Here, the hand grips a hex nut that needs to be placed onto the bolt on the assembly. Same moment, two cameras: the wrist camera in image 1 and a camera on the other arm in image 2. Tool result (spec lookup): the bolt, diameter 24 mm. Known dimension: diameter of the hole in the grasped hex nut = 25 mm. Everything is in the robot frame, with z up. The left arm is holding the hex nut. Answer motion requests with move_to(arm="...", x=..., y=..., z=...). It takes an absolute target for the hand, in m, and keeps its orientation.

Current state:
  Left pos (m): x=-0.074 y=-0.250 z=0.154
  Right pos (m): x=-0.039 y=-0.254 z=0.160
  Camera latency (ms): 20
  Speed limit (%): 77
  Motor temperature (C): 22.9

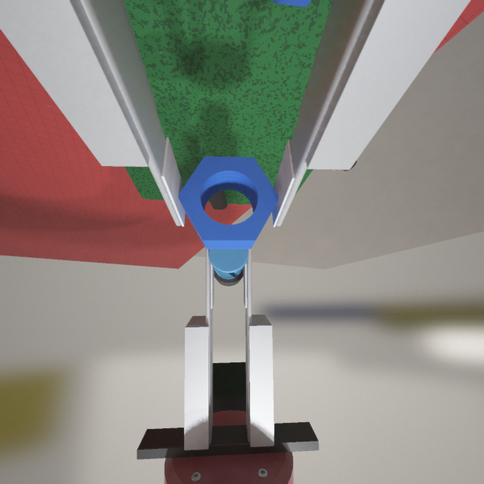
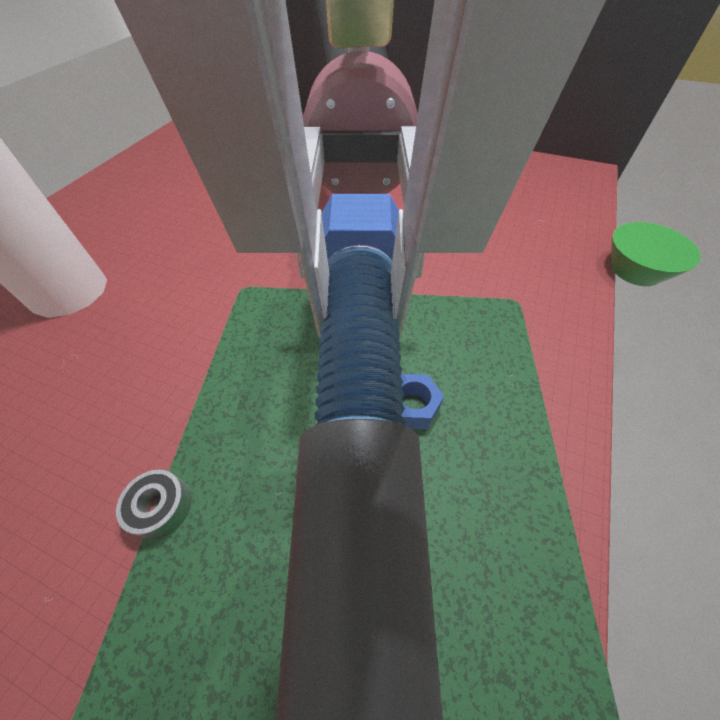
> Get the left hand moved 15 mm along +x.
move_to(arm="left", x=-0.059, y=-0.250, z=0.154)
